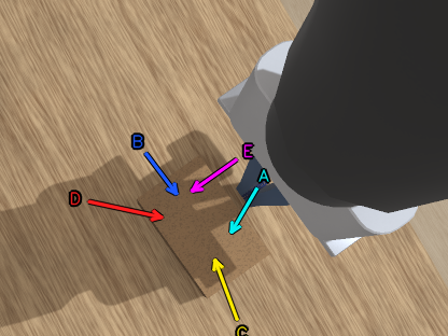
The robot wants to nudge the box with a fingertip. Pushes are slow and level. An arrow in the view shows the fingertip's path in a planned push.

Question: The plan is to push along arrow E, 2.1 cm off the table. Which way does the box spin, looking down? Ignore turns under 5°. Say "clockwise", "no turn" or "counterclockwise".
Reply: counterclockwise

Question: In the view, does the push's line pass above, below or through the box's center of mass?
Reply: Above it

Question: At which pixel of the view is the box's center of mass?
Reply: [201, 227]

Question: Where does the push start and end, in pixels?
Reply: From [236, 159] to [192, 190]
